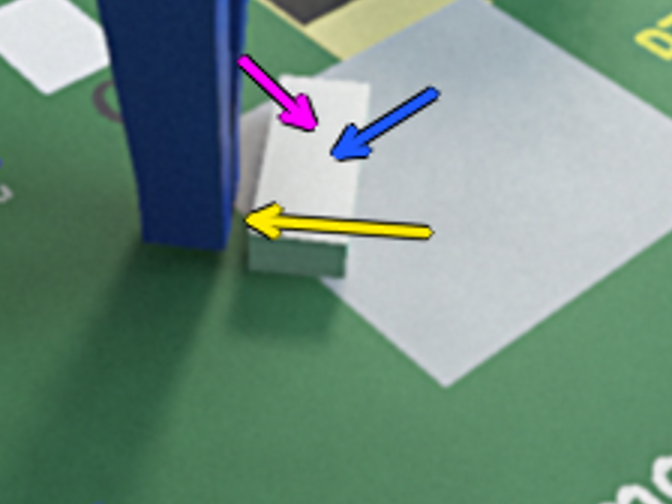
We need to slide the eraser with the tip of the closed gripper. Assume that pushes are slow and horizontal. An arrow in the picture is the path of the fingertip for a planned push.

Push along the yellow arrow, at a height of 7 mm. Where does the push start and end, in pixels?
From [426, 232] to [251, 219]

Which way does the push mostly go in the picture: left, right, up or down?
left

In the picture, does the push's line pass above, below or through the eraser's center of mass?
Below it

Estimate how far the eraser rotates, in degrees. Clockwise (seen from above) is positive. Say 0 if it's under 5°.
52
